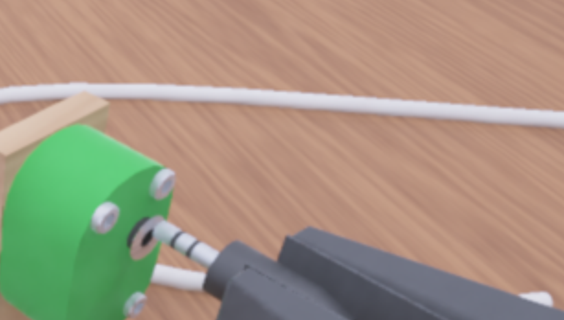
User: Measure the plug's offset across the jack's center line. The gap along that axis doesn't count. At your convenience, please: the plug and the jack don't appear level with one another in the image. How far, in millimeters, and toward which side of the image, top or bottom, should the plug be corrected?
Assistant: Toward the bottom, 2.4 mm

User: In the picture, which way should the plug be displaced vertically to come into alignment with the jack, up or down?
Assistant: Down
